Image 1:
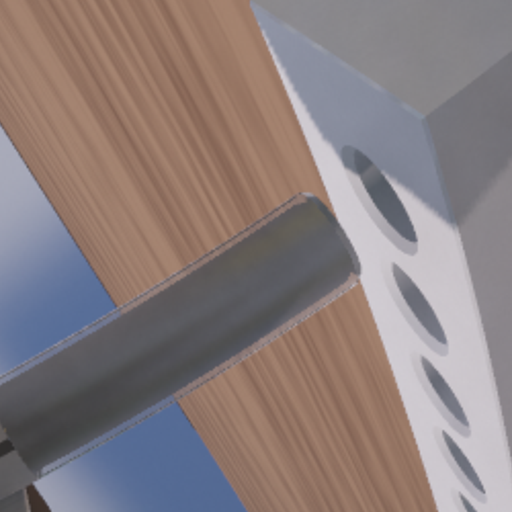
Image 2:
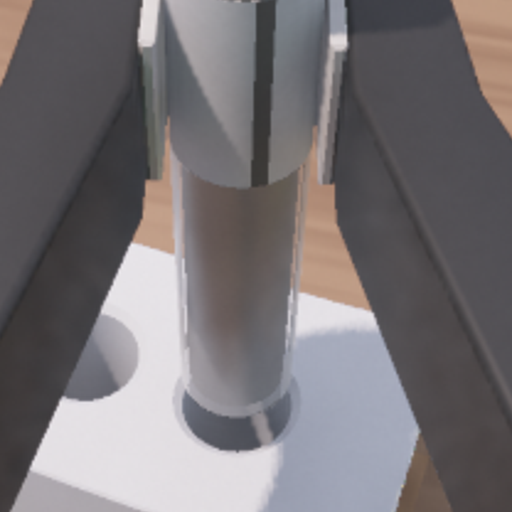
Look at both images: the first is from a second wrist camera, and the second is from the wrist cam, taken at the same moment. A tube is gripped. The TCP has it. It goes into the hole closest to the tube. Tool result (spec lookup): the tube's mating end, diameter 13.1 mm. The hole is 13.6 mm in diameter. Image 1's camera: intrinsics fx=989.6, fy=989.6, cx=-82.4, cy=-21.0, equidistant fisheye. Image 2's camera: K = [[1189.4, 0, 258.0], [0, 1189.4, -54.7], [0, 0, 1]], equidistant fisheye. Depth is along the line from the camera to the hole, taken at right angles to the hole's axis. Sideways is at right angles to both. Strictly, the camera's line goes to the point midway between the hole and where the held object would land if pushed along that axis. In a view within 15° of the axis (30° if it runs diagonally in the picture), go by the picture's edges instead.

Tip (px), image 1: [333, 234]
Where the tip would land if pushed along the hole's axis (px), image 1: [379, 201]
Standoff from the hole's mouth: 6.9 mm
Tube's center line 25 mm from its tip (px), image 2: [238, 251]
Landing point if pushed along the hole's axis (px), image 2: [235, 400]
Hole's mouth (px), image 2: [236, 400]
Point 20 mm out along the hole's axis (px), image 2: [238, 313]
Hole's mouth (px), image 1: [378, 200]
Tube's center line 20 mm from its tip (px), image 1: [190, 328]
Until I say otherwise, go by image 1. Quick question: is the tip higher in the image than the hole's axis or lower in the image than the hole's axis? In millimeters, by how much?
0.2 mm lower
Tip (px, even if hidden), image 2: [236, 373]
